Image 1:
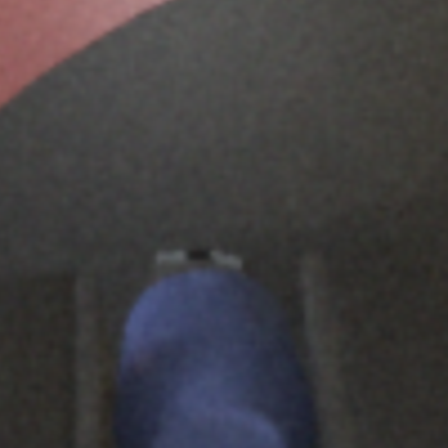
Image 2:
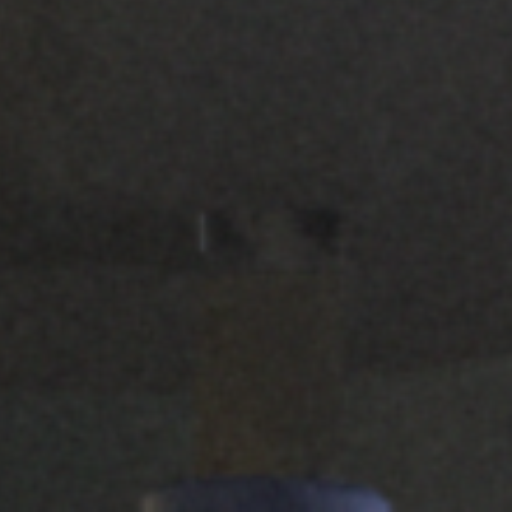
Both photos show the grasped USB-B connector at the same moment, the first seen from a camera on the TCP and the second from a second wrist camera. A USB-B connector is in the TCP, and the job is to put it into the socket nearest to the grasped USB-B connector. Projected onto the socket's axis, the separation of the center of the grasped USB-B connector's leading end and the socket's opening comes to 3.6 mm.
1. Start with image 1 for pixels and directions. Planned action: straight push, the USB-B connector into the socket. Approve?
Yes. It's lined up and straight, so push it straight in.
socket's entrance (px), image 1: x=203, y=298
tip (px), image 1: x=204, y=306
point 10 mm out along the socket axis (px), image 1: x=205, y=323
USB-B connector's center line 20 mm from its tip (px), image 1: x=209, y=363
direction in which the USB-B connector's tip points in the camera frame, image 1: [-0.02, -0.03, 1.00]
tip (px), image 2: x=271, y=298
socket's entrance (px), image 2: x=272, y=240
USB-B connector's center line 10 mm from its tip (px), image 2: x=267, y=466
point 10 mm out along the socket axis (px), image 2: x=268, y=404
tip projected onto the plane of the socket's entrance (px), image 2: x=272, y=240
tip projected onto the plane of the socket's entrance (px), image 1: x=203, y=298
